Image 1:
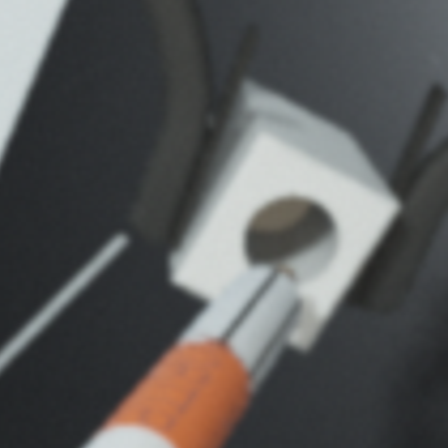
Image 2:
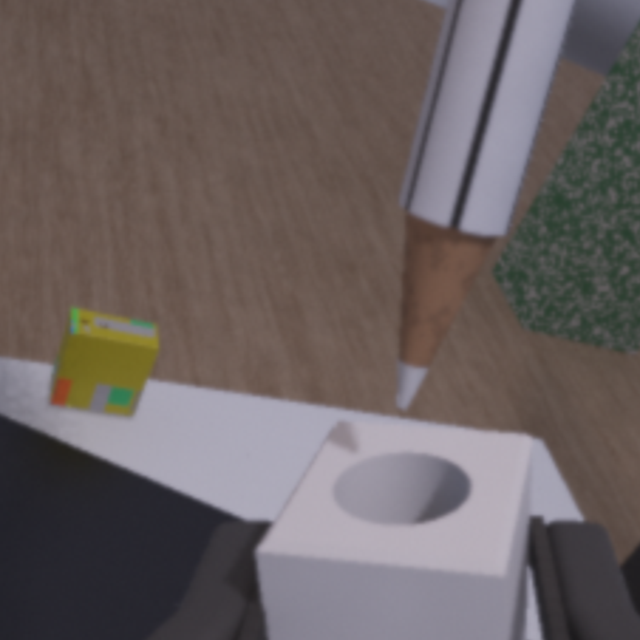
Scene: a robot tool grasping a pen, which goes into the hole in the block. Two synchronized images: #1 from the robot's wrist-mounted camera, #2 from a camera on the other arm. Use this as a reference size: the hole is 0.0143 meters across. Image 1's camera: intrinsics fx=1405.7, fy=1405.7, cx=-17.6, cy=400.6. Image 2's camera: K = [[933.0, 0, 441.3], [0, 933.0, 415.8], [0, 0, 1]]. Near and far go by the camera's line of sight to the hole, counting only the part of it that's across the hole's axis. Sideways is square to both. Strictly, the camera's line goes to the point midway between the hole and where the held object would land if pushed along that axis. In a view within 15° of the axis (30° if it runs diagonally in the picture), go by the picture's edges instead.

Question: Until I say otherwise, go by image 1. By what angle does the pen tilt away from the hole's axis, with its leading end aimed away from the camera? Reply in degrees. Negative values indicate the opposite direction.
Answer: 7.5
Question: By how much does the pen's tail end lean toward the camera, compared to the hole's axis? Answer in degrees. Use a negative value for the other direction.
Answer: 7.5
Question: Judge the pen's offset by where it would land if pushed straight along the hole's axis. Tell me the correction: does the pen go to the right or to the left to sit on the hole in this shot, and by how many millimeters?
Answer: To the right, 1 millimeter
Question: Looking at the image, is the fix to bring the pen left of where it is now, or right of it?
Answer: The fix is to bring it right.
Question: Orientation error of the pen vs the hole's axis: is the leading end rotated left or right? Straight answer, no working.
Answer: right
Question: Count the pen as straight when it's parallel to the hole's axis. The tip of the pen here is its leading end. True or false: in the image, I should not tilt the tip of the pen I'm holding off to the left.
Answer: False
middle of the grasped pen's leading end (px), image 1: x=290, y=268
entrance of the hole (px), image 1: x=290, y=241
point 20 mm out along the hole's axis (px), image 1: x=305, y=280
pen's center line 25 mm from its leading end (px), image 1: x=254, y=316
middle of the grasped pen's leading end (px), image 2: x=401, y=406
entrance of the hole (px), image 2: x=402, y=486
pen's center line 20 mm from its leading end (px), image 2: x=454, y=213
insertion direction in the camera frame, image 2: [0.02, 0.89, 0.46]
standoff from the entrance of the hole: 8 mm
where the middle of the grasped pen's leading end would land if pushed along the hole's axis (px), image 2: x=404, y=477
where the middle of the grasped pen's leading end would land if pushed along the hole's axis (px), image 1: x=285, y=252
